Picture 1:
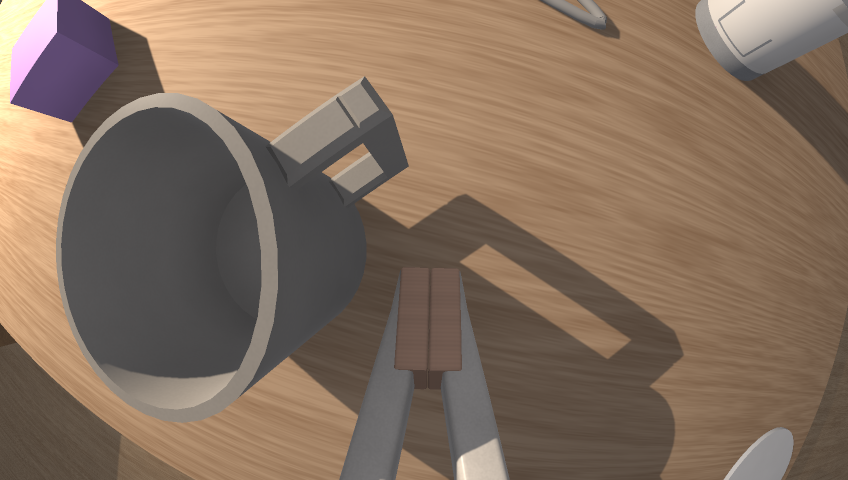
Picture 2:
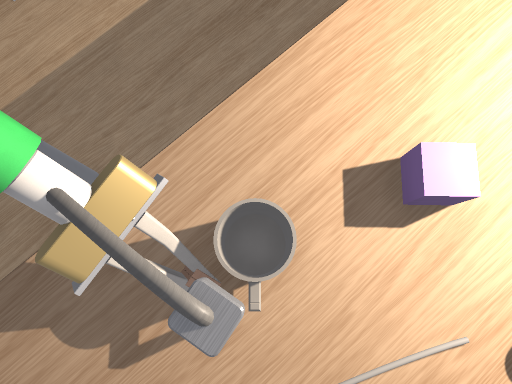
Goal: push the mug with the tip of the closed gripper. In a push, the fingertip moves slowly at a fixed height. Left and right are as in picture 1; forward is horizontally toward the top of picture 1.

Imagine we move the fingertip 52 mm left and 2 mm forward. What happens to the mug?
It slides, and turns clockwise by about 15° (seen from above).

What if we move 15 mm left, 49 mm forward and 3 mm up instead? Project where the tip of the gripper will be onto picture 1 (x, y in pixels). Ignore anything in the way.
(389, 152)

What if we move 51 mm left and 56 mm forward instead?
(300, 141)

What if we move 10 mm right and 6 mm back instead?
(455, 300)

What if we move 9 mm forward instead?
(430, 260)

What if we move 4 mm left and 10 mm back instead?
(419, 310)
